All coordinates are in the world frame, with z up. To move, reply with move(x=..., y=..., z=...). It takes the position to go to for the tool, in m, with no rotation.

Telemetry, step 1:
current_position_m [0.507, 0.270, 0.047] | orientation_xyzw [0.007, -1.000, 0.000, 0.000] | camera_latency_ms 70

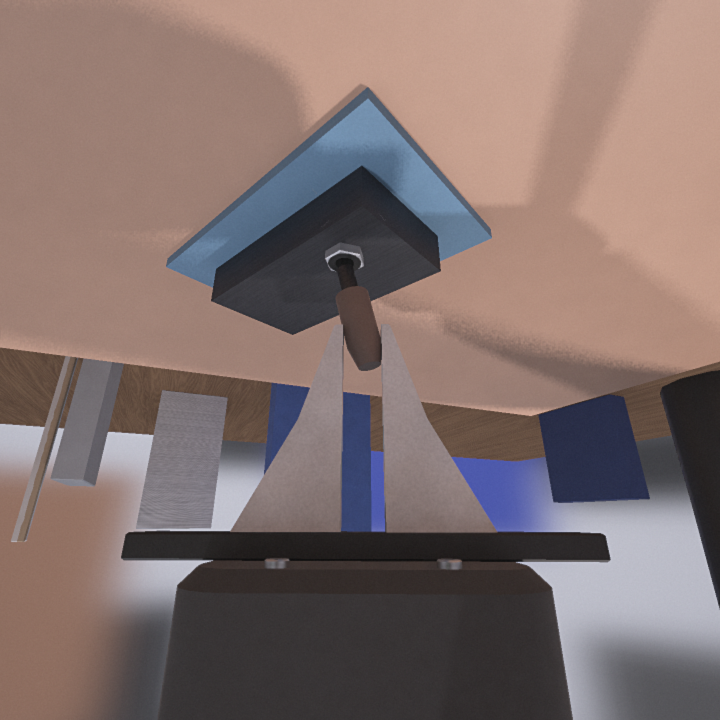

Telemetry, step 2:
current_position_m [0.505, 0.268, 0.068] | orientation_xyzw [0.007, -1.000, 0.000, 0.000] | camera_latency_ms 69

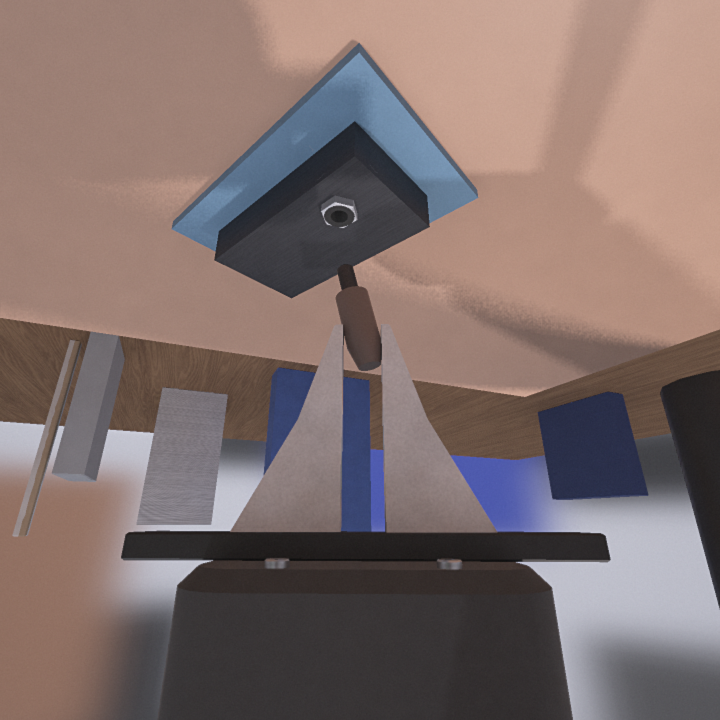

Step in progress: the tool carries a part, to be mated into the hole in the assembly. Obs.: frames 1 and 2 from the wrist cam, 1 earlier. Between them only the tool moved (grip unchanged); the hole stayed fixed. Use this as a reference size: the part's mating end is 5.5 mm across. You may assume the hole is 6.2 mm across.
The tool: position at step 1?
[0.507, 0.270, 0.047]

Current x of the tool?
0.505 m

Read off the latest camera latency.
69 ms

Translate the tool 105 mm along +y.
move(x=0.505, y=0.373, z=0.068)
